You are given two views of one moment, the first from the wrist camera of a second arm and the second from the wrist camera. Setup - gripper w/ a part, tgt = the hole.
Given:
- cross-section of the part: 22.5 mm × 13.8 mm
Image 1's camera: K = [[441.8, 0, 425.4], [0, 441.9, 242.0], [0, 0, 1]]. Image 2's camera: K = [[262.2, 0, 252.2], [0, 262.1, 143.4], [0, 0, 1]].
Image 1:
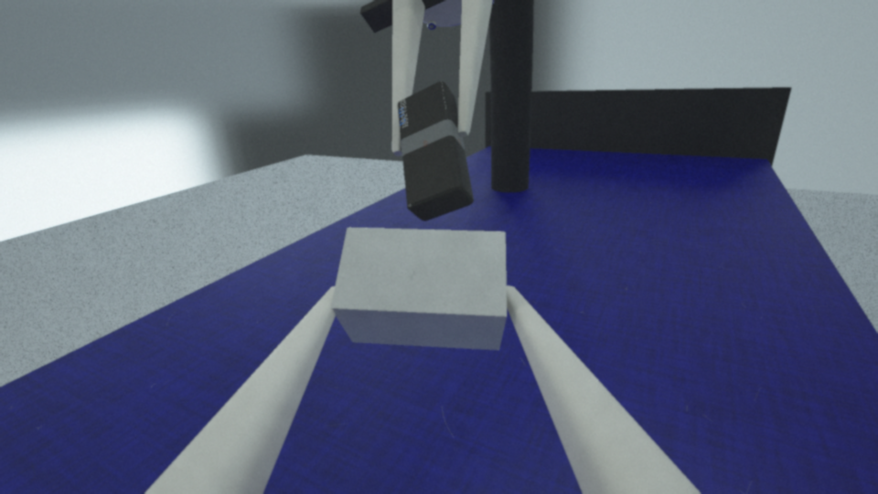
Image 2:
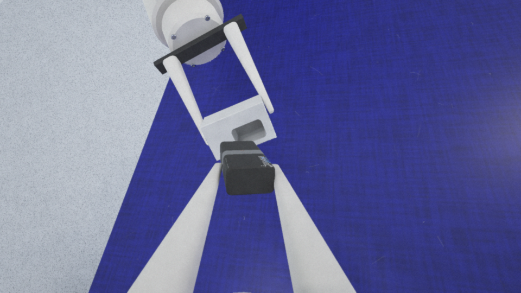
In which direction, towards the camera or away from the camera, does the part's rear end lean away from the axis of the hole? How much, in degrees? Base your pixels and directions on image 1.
Towards, 3°

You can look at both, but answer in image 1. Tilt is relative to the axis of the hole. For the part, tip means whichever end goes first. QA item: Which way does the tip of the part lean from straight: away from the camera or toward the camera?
The tip leans 3° away from the camera.

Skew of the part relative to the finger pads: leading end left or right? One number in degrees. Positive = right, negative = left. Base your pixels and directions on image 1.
+9

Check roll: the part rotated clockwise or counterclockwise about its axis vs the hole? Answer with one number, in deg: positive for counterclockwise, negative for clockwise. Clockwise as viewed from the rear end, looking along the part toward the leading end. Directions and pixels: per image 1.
-24

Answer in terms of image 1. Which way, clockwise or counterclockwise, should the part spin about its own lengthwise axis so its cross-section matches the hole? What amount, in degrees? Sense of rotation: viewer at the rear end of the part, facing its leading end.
Counterclockwise, 24°

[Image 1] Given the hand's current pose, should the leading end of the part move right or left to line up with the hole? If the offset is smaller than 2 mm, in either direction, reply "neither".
Left

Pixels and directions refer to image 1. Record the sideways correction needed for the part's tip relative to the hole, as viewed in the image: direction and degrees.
Left, 10°

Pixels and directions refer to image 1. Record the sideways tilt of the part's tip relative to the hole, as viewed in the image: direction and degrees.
Right, 10°
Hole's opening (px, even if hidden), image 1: (409, 256)
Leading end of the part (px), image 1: (440, 206)
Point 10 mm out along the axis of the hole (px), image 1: (412, 231)
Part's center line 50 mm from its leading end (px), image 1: (426, 105)
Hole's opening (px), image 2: (248, 133)
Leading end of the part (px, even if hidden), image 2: (237, 151)
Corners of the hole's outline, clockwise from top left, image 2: (230, 130), (260, 118), (267, 135), (238, 147)
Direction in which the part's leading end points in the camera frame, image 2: [-0.17, -0.23, 0.96]
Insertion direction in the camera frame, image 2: [-0.04, -0.36, 0.93]
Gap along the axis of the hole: 22.0 mm
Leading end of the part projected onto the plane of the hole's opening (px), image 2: (237, 139)
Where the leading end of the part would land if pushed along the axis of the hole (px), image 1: (436, 259)

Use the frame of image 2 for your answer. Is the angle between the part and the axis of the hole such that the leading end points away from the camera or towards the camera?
Away

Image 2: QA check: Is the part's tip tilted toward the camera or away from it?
The tip is tilted 8° away from the camera.
